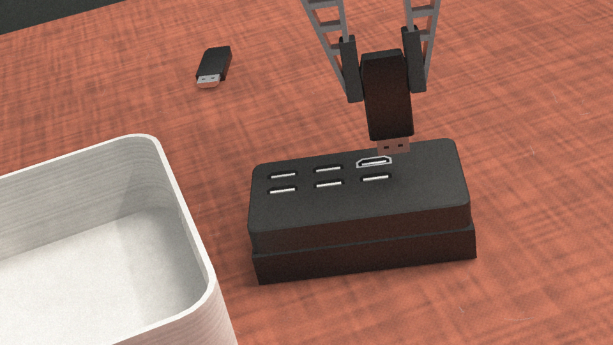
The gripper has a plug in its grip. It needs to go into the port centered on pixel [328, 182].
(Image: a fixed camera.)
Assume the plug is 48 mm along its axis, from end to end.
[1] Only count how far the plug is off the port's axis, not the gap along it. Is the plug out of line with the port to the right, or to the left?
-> right
